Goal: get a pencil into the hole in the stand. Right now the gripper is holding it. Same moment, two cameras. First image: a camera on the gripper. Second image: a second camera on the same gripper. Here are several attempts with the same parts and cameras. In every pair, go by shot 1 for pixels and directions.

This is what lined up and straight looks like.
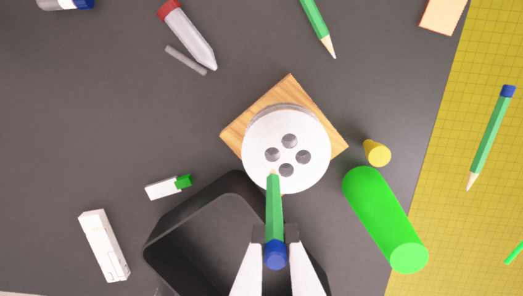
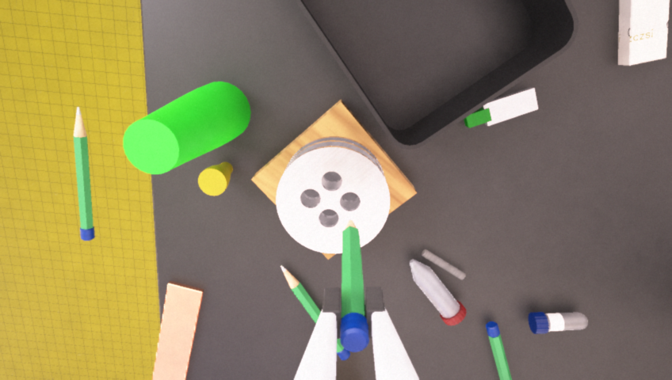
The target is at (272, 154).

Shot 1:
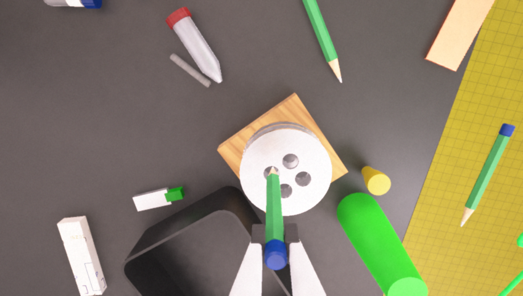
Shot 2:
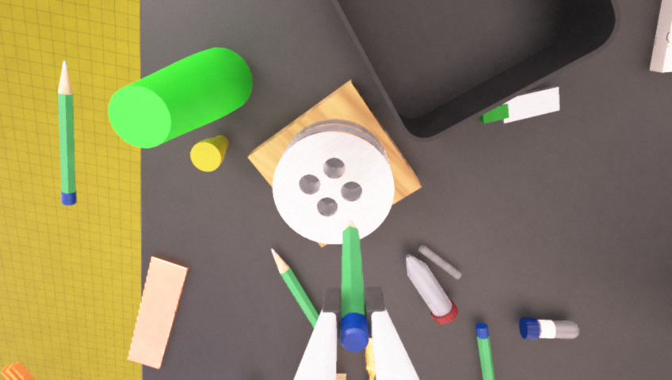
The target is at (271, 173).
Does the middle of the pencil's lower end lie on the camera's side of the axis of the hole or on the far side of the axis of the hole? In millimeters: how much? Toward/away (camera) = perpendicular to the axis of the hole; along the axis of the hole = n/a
10.6 mm to the camera's side
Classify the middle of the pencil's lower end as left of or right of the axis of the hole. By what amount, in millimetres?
1.3 mm right
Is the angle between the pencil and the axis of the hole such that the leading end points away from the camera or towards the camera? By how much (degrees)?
3° towards
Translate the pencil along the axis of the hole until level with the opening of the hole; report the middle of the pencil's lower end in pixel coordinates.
(272, 161)

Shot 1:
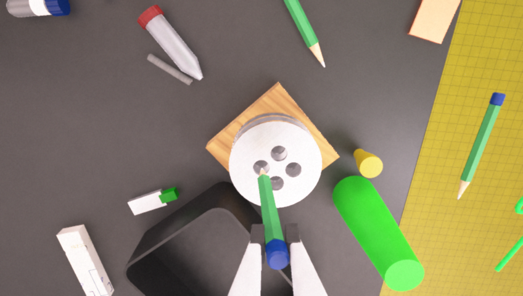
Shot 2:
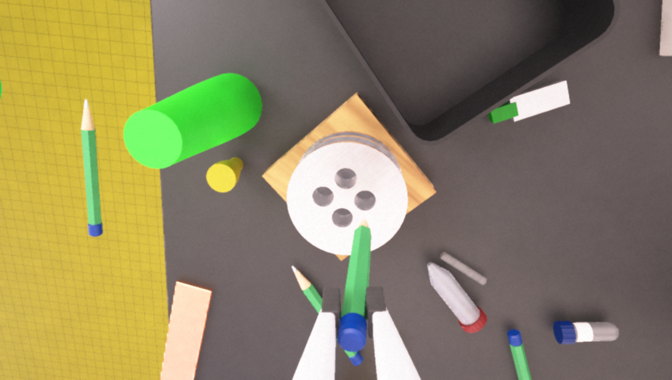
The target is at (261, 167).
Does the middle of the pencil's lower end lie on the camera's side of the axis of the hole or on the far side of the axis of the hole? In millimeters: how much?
5.1 mm to the camera's side
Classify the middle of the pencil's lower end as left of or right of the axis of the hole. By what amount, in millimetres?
0.4 mm right
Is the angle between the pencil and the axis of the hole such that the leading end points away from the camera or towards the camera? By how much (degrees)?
0°
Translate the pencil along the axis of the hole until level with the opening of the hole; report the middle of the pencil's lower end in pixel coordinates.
(261, 161)

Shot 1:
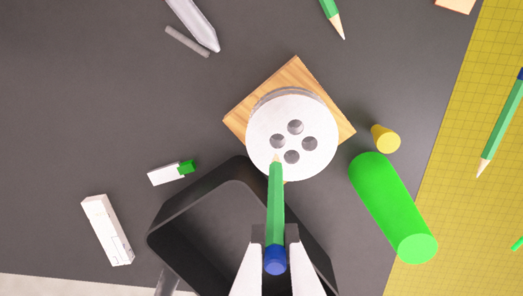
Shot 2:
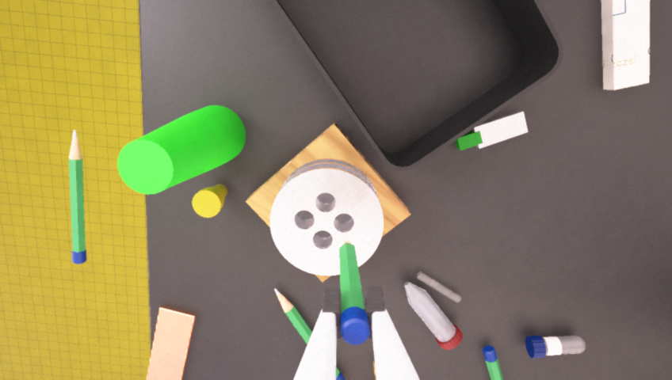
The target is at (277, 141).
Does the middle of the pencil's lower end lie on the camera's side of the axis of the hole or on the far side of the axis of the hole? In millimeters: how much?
1.3 mm to the camera's side
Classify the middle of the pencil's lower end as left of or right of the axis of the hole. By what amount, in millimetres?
1.3 mm left
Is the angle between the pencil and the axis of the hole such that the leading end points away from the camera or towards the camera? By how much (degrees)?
5° towards
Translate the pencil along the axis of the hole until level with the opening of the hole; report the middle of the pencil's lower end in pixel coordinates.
(275, 139)

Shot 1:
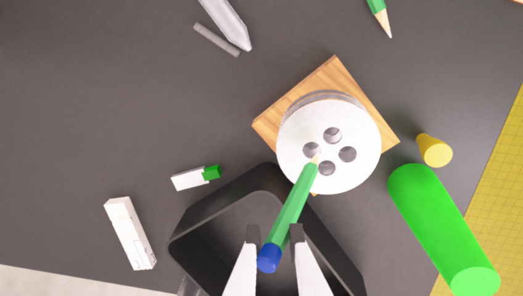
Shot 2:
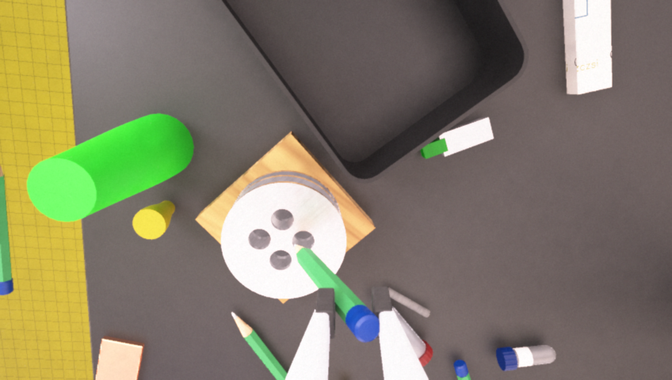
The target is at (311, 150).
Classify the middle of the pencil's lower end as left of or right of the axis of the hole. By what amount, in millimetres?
4.7 mm right
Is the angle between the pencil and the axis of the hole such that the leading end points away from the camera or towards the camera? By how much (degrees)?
4° towards
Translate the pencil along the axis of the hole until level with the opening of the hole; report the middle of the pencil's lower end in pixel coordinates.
(318, 150)
